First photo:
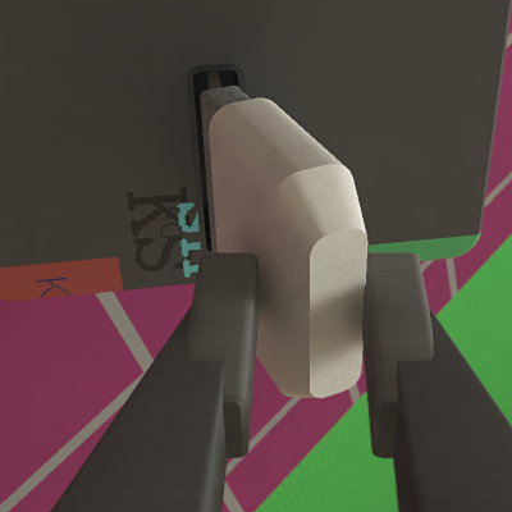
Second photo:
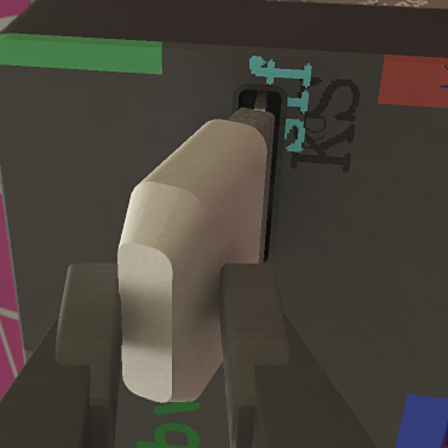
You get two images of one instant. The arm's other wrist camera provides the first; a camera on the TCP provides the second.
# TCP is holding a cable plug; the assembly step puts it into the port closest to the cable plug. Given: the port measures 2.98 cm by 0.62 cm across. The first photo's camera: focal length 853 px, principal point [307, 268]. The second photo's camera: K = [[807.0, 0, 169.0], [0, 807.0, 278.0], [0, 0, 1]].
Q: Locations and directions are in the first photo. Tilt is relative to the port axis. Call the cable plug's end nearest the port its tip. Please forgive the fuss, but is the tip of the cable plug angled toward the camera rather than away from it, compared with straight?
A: Yes
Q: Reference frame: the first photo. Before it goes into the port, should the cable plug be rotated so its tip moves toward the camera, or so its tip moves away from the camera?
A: It should be rotated so its tip moves away from the camera.
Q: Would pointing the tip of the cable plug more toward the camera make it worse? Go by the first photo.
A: Yes
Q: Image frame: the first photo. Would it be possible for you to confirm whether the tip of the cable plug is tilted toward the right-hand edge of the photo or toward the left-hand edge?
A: It is tilted toward the left-hand edge.
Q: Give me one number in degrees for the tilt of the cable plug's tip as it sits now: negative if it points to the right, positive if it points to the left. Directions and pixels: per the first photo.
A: +16°
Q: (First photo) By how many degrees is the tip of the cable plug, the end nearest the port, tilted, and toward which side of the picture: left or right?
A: 16° to the left
